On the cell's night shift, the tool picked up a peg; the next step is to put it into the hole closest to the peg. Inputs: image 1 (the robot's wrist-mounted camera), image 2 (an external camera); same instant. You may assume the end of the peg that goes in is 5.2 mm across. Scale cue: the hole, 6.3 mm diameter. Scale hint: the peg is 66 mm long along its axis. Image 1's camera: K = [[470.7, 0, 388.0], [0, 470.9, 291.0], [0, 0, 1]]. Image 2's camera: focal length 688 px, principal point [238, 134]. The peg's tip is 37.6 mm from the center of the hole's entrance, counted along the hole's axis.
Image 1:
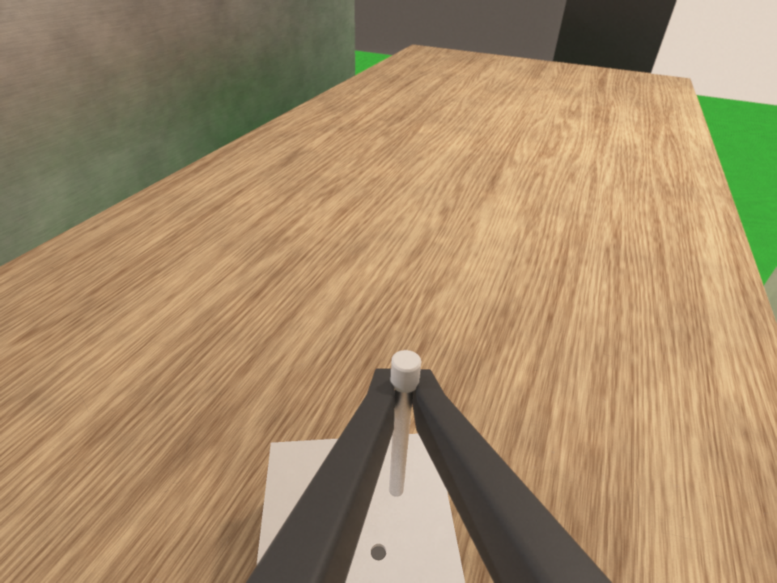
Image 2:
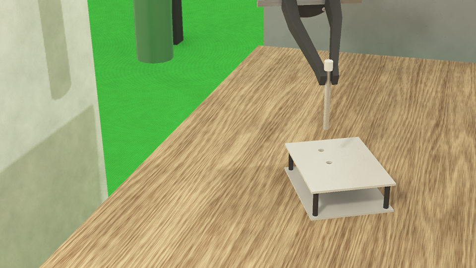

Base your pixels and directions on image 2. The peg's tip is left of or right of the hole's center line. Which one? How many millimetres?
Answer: Left, 4 mm
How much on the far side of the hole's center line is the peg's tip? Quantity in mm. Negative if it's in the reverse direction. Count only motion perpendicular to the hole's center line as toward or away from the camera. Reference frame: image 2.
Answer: -6
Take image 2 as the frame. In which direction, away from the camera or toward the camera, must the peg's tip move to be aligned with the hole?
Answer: Away
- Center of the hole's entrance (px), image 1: [378, 552]
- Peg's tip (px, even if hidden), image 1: [396, 490]
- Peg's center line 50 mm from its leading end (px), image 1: [403, 399]
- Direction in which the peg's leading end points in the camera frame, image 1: [-0.03, 0.78, 0.62]
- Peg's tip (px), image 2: [325, 128]
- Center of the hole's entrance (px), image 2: [329, 162]
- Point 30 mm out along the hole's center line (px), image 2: [330, 133]
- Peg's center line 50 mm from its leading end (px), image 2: [328, 78]
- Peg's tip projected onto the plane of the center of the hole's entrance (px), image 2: [324, 165]
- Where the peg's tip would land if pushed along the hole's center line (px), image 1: [392, 539]
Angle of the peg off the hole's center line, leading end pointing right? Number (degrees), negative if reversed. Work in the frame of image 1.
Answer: 0
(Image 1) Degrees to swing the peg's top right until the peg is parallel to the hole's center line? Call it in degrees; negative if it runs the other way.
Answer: 0
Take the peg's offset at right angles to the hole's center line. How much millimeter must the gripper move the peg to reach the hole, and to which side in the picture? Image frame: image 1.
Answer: 5 mm to the left
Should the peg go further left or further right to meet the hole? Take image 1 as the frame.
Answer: left
